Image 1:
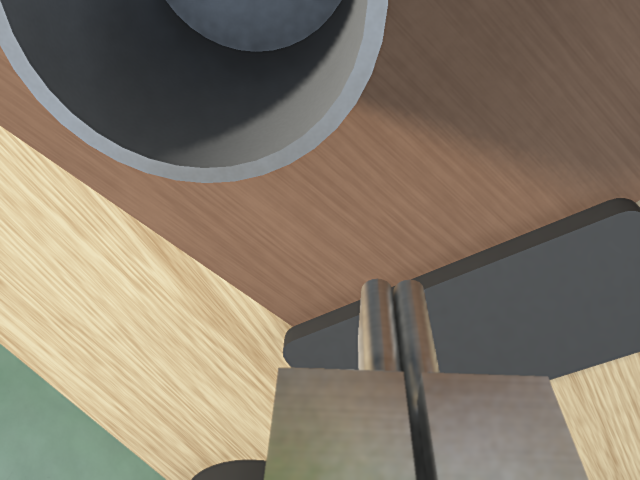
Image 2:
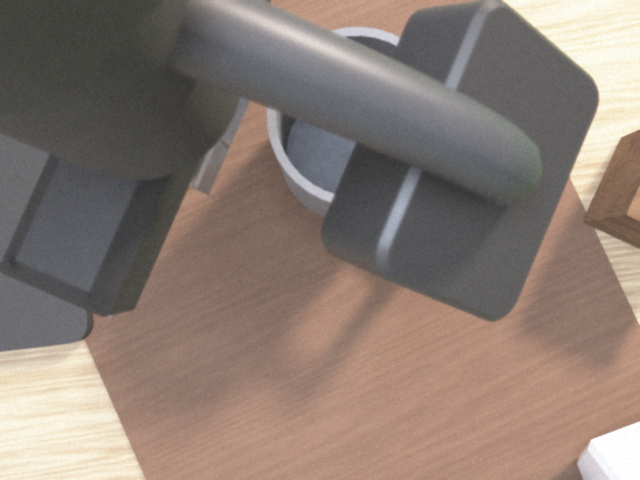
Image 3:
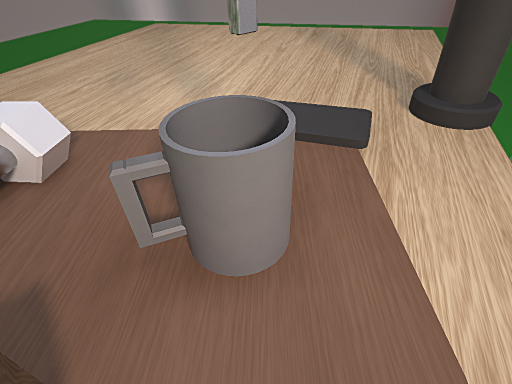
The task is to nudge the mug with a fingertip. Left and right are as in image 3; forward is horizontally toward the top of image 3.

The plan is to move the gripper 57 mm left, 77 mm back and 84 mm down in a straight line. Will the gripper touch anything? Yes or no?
Yes
